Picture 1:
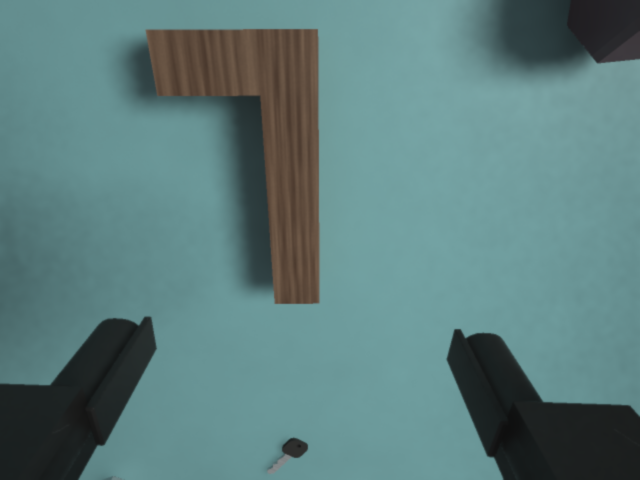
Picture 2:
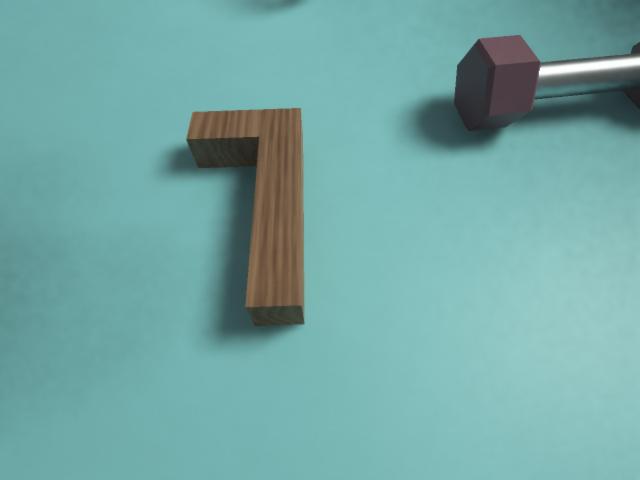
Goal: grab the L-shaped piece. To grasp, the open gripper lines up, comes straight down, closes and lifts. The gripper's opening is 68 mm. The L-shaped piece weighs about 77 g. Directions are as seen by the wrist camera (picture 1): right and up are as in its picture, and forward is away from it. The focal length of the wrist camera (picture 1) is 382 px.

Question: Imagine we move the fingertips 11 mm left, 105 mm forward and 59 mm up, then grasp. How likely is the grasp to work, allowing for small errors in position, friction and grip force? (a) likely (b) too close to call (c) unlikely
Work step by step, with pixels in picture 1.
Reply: Open fingertips: [222, 165] and [357, 172]
Their height above the table: 20 mm
Way in: clear.
The fingers overlap it by 6 mm from their tips.
Width at the pads: 26 mm
Once gripped, the pads press on it head-on.
Weight: about 77 g
Center of mass: [275, 154], 11 mm horizontally from the middle of where it's gripped
The pads can hold that.
Answer: a
